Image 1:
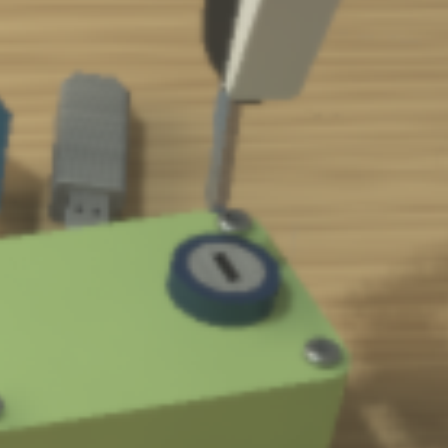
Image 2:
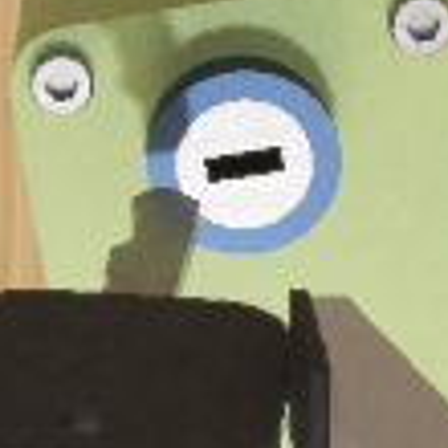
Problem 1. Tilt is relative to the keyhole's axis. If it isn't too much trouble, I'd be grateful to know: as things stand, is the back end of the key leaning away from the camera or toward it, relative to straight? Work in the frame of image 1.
Away
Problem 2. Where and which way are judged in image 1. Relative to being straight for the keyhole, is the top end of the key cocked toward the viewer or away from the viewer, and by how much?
Away from the viewer, 8°
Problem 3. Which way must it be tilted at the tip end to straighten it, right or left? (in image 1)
left
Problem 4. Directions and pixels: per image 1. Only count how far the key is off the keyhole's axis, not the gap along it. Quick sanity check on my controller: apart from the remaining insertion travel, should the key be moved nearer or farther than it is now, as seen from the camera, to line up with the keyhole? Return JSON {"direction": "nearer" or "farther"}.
{"direction": "nearer"}
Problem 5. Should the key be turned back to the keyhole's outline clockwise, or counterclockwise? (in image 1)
counterclockwise
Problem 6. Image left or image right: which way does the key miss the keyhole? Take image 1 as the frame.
Image left
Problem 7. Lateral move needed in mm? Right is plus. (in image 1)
4 mm
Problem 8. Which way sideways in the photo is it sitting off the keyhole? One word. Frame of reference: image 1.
left
